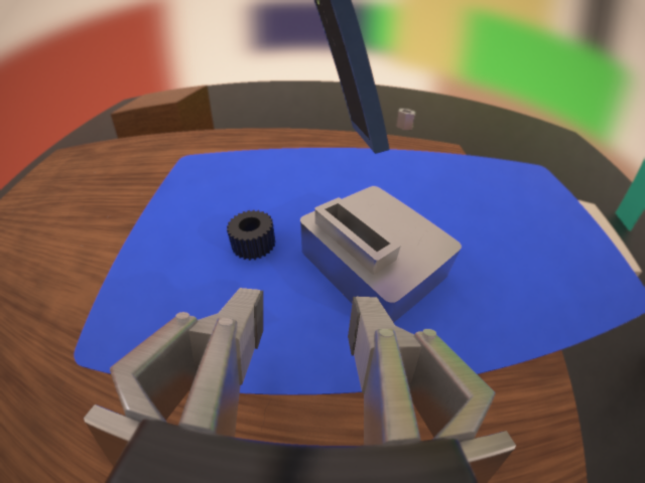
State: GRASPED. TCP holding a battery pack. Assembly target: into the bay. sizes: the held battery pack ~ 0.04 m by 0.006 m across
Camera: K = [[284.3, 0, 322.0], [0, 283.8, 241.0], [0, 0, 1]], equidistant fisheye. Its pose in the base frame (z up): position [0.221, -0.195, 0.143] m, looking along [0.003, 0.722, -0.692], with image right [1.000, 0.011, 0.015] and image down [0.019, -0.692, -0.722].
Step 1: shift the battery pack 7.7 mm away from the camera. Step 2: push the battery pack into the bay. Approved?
No. Tilt the battery pack's tail end 18° right and 2° toward the camera, pivoting on its tip. Turn it 30° counterclockwise, as seen from its tail end. Then make that move, and push it straight in.
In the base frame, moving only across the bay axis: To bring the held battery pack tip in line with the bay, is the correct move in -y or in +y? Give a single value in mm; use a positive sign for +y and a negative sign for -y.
7.8
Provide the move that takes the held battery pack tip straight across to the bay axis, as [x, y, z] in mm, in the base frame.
[-0.3, 7.8, 0.0]
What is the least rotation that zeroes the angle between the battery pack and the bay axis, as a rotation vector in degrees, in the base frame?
[5, 18, 0]
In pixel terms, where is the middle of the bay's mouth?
(355, 225)
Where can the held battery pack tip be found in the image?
(368, 137)
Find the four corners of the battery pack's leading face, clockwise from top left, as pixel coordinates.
(353, 128), (363, 125), (388, 150), (375, 153)
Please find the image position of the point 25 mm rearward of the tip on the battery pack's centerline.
(354, 82)
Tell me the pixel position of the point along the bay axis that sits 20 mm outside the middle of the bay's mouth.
(359, 196)
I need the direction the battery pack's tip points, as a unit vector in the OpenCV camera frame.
[0.29, 0.75, 0.60]
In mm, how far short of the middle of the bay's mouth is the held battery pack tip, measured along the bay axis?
56.7 mm
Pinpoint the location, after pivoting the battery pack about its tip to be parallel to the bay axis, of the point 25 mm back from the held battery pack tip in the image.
(374, 81)
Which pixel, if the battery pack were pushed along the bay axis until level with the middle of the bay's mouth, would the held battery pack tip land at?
(357, 234)
